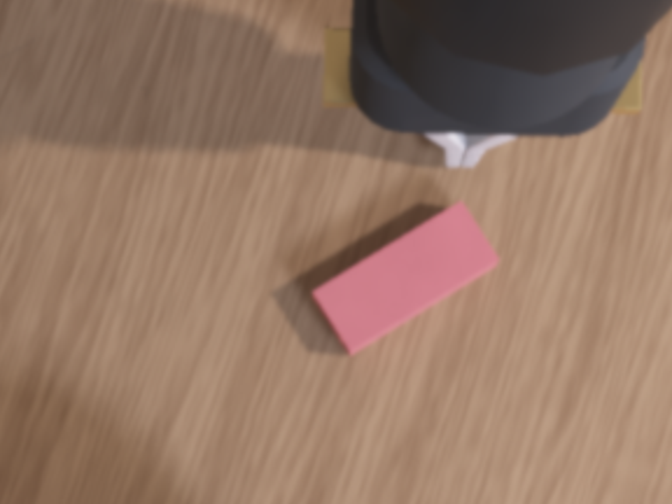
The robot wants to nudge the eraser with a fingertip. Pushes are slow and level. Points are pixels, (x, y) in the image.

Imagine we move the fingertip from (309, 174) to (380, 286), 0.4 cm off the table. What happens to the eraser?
It slides, and turns counterclockwise by about 30° (seen from above).

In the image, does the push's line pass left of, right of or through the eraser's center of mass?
Left of it

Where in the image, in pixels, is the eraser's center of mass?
(405, 279)

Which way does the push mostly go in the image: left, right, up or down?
down
